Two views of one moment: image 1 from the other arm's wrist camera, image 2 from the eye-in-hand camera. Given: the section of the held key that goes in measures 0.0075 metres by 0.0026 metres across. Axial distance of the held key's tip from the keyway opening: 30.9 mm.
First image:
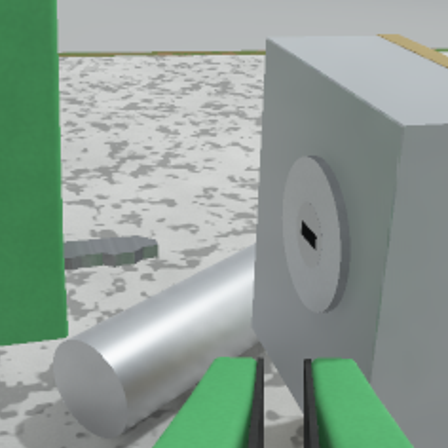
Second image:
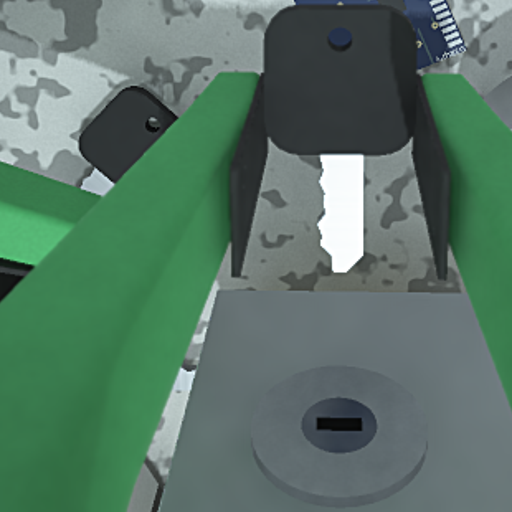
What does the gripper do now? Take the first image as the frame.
It's lined up and straight, so slide it straight in.
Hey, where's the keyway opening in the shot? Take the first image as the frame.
(308, 235)
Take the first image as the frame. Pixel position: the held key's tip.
(157, 248)
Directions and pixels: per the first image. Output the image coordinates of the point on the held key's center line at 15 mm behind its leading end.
(76, 255)
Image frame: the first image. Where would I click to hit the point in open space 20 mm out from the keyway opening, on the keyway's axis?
(213, 244)
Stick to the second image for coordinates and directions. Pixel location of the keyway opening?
(339, 424)
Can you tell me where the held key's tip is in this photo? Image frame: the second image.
(340, 267)
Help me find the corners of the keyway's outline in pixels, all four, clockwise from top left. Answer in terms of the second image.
(316, 417), (362, 418), (362, 431), (316, 430)
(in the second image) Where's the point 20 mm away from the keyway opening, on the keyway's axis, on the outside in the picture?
(339, 324)
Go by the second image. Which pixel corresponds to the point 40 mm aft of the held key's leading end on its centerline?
(340, 41)
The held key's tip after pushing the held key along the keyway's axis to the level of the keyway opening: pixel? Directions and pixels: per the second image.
(339, 425)
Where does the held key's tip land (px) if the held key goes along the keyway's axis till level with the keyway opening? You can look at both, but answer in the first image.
(309, 234)
